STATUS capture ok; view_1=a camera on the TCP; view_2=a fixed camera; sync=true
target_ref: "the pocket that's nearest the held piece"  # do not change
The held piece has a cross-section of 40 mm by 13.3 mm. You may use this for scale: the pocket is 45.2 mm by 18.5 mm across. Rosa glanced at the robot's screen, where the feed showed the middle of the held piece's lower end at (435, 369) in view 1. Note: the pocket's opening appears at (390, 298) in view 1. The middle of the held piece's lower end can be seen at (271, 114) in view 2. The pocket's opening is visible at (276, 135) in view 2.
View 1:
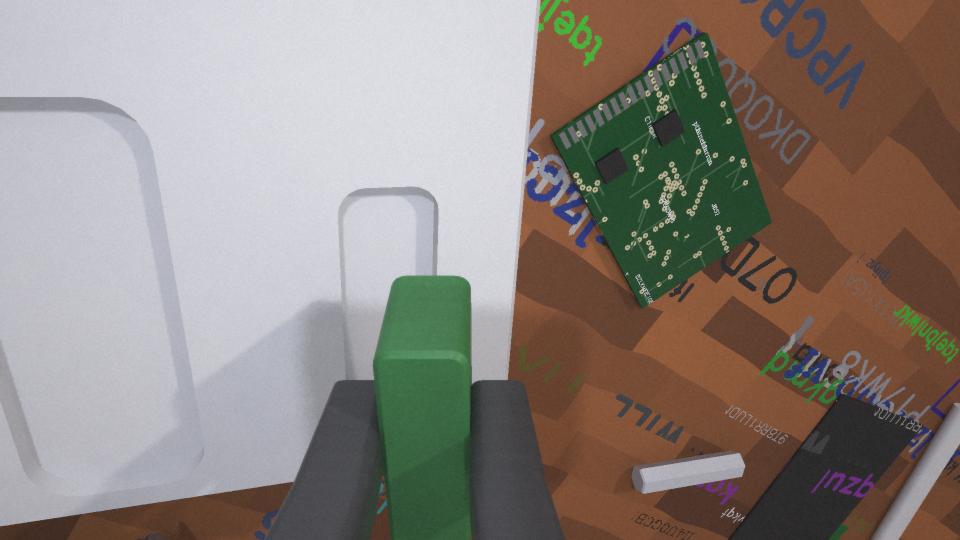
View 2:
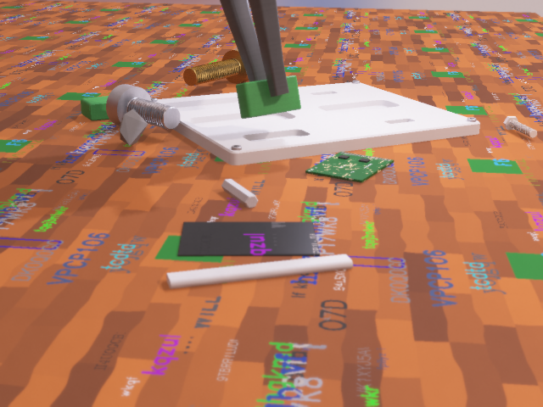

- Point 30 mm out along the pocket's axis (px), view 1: (418, 388)
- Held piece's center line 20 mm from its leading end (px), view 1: (426, 451)
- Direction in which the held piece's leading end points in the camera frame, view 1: [0.00, -0.48, 0.88]
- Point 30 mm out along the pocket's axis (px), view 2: (277, 90)
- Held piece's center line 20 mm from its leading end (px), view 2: (266, 83)
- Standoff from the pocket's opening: 16.1 mm
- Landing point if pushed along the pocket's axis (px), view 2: (271, 138)
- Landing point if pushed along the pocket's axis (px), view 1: (418, 325)
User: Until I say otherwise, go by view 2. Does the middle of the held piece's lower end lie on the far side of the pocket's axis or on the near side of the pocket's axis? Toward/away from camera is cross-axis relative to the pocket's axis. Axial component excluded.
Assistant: Near side
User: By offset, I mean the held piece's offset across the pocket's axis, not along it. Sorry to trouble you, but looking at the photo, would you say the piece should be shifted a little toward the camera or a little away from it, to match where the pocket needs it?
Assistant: away
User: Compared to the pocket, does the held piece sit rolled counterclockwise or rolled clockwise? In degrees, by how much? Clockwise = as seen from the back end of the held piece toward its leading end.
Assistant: Counterclockwise, 3°
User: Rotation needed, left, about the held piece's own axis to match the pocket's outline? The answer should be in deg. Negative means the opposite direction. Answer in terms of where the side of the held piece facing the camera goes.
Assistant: 3
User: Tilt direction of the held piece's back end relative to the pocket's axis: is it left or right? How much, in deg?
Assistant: Left, 10°
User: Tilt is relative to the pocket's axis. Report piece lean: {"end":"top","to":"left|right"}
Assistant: {"end":"top","to":"left"}
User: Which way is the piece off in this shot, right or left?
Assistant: It's off to the left.
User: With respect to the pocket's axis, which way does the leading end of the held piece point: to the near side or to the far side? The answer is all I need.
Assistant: Near side
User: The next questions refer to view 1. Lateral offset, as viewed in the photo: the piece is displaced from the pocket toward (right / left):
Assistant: Right
